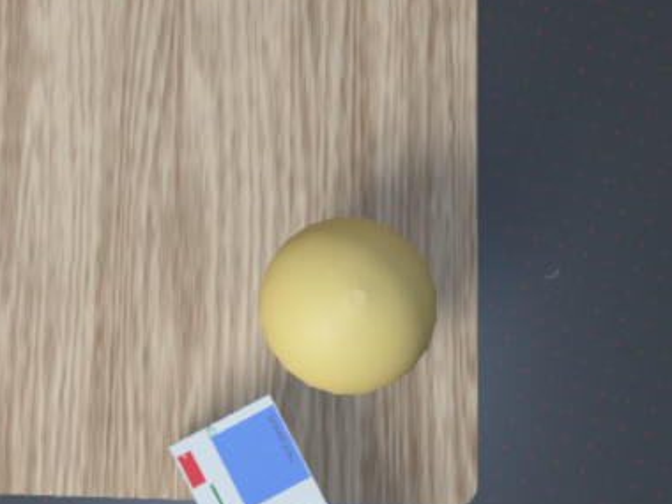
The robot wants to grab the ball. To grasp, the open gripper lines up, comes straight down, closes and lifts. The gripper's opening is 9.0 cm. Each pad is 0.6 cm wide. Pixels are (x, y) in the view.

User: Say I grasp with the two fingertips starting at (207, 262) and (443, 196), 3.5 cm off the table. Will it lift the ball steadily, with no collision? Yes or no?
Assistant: No
